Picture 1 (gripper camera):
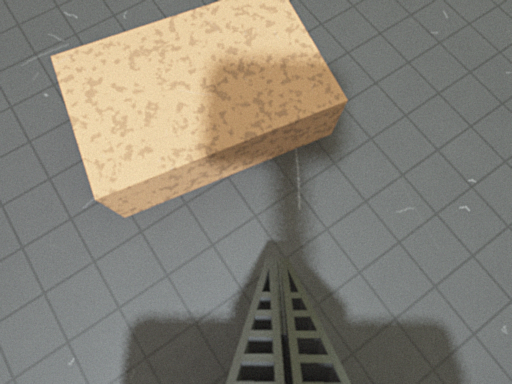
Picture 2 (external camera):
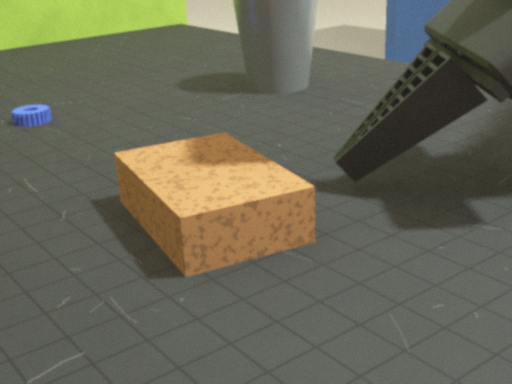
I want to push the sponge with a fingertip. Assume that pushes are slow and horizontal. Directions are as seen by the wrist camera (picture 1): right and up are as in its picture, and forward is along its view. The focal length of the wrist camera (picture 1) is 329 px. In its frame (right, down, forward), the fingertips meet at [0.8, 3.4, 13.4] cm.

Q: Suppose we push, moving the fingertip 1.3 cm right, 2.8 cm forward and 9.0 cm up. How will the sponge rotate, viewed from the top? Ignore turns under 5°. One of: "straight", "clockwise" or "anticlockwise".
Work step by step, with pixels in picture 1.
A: The push goes from [276, 274] to [299, 77].
In picture 1, it goes mostly up.
The center of mass is at [202, 98].
The push's line passes right of the center of mass.
Pushing up, right of the center of mass, turns it counterclockwise.
Answer: anticlockwise

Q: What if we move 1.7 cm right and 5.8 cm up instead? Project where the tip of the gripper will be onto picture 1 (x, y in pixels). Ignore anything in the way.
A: [318, 132]

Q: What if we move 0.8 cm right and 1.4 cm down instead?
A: [296, 309]

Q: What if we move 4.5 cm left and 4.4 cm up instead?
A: [165, 166]
